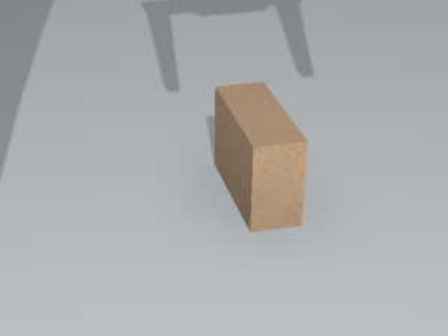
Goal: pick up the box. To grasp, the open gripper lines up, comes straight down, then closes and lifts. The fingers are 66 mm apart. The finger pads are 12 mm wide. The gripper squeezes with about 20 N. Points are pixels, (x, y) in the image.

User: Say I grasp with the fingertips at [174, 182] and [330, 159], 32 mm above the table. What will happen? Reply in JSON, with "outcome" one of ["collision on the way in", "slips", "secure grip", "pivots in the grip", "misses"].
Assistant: {"outcome": "slips"}
